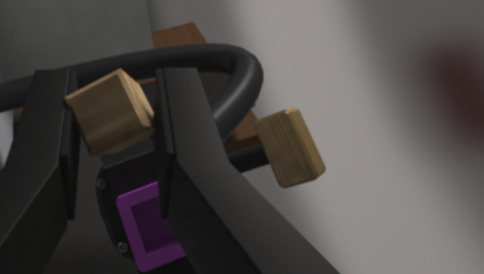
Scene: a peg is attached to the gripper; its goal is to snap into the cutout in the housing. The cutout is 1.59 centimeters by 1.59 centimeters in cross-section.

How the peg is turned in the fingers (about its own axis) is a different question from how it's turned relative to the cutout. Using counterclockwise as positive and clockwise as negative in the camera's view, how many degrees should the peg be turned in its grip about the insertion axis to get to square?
-25°

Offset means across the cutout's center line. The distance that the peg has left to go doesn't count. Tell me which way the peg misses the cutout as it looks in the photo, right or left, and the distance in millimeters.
Left, 11.1 millimeters

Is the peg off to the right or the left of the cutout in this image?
The left

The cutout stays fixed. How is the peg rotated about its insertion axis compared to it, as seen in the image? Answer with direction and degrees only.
counterclockwise 6 degrees

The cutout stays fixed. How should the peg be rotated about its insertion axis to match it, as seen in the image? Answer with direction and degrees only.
clockwise 6 degrees

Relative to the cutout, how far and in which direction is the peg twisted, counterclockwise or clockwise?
It's twisted 6° counterclockwise.

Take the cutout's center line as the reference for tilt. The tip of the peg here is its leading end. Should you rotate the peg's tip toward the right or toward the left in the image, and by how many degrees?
Toward the left, 11°

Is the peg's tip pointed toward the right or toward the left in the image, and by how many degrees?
Toward the right, 11°

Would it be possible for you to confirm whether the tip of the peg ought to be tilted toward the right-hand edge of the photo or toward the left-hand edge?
It ought to be tilted toward the left-hand edge.

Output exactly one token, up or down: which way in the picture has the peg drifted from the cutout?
up

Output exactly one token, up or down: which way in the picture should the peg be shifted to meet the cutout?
down

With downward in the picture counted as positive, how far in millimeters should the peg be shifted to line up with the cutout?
+30.7 mm

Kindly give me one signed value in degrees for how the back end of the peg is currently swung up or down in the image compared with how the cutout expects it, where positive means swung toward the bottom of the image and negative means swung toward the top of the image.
+4°

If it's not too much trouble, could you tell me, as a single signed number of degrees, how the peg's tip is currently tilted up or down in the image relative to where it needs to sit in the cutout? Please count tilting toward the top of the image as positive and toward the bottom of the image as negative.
+4°
